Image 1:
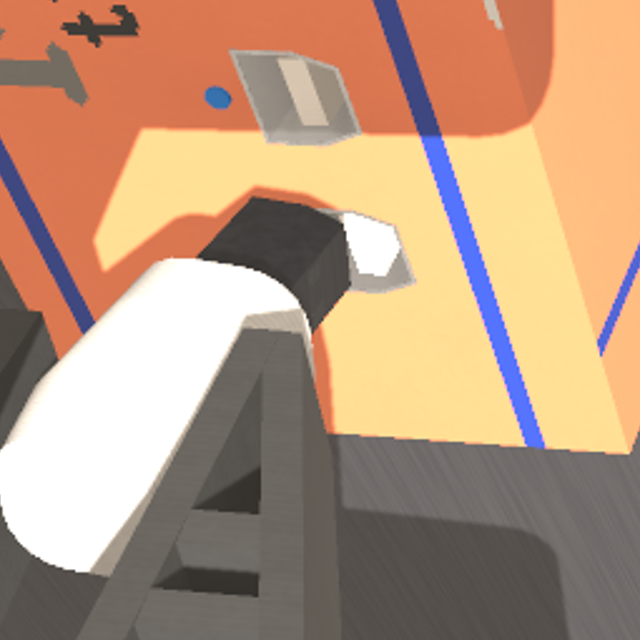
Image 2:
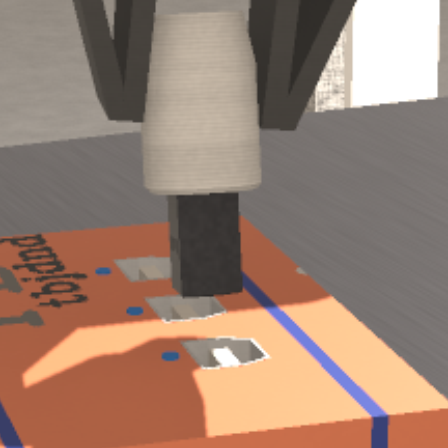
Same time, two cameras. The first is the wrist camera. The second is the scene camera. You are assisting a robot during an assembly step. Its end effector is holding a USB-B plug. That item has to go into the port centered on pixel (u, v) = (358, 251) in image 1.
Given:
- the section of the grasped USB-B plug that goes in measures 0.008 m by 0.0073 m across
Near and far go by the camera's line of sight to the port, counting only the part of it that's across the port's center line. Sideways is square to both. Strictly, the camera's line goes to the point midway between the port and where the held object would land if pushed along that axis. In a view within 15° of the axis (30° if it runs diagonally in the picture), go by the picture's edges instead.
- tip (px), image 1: [304, 246]
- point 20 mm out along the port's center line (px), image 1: [253, 436]
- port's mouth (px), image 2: [226, 351]
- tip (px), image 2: [207, 291]
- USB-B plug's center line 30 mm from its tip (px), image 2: [194, 33]
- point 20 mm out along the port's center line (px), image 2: [226, 183]
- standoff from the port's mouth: 5 mm
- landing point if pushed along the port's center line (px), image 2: [207, 335]
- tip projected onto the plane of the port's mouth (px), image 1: [332, 199]

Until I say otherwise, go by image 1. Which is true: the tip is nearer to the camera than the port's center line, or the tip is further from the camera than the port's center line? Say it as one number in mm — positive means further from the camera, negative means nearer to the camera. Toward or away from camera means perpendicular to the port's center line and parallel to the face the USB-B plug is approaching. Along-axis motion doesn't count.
-4

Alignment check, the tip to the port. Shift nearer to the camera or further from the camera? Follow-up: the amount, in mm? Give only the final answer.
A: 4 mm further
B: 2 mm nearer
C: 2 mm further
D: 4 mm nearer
A

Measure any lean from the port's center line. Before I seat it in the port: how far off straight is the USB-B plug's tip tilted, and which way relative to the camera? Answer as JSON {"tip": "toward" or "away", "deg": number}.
{"tip": "away", "deg": 9}

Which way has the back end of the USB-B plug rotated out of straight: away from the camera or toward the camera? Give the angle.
Toward the camera, 9°

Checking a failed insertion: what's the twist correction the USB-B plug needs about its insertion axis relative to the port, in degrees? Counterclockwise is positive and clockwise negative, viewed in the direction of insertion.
8°

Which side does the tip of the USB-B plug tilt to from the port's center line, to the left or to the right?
right

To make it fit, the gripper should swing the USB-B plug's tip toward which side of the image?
Left
